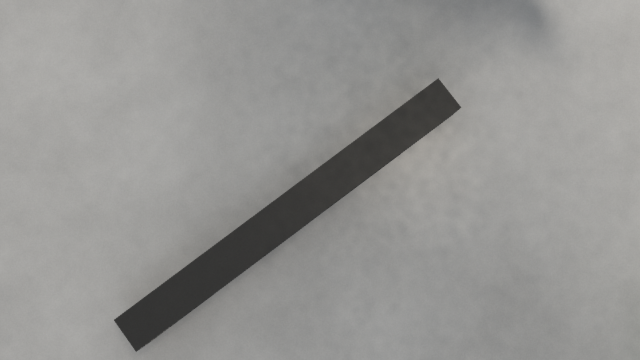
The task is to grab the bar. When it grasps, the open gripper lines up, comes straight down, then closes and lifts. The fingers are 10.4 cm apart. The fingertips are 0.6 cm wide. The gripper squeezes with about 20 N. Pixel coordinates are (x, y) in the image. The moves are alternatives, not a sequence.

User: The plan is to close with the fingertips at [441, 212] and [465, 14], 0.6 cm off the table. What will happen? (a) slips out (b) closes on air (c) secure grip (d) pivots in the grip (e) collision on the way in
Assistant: a

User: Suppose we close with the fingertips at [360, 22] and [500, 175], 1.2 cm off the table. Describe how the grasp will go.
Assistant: It's held firmly, and lifts cleanly.

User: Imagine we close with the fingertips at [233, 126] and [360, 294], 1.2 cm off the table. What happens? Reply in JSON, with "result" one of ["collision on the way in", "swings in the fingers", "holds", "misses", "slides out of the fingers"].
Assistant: {"result": "holds"}

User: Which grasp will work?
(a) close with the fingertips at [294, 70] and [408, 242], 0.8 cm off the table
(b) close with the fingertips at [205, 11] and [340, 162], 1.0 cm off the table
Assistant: (a)

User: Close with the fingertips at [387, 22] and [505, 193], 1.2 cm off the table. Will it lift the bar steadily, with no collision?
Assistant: Yes.

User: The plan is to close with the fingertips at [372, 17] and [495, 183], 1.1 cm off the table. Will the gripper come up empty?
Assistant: No.

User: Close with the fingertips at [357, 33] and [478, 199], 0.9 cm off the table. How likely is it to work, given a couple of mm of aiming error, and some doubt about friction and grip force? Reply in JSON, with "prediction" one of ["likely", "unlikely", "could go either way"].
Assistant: {"prediction": "likely"}
